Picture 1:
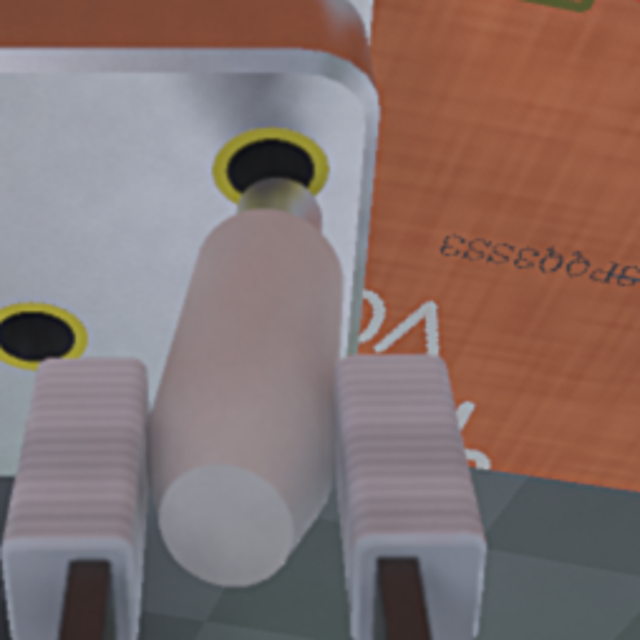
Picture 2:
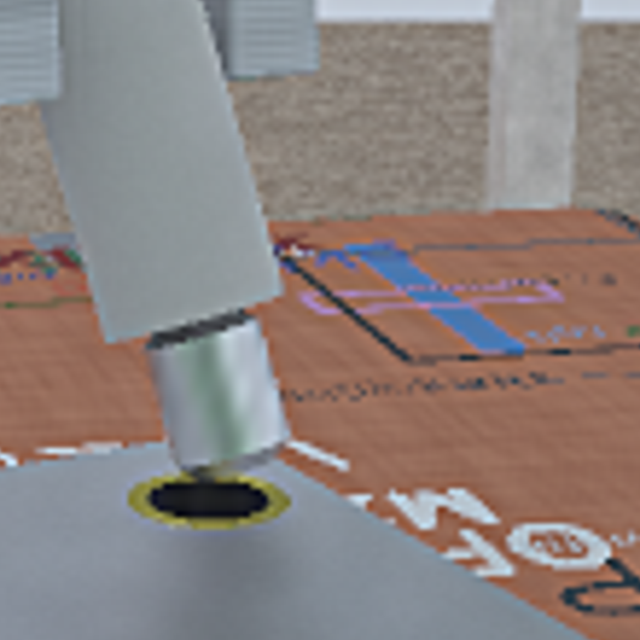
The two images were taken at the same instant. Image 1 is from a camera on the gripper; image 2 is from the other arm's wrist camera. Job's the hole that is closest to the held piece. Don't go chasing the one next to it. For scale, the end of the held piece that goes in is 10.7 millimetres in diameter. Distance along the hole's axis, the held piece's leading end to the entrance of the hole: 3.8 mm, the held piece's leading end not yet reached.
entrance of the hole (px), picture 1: (270, 170)
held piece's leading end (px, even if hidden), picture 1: (280, 212)
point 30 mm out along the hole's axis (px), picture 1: (281, 404)
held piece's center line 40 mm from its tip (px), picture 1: (237, 456)
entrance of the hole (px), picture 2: (208, 499)
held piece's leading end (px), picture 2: (237, 468)
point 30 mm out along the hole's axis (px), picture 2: (215, 174)
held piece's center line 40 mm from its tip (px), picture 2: (113, 33)
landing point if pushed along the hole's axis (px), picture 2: (236, 508)
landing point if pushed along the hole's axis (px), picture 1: (279, 188)
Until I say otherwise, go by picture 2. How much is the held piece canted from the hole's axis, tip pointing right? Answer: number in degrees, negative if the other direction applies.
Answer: 17
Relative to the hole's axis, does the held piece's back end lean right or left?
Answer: left
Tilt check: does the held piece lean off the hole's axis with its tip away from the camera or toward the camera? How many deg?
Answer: toward, 13°
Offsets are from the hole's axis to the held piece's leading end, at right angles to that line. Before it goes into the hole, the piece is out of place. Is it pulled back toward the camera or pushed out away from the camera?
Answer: Pulled back
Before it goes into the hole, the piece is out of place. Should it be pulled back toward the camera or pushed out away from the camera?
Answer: Pushed out
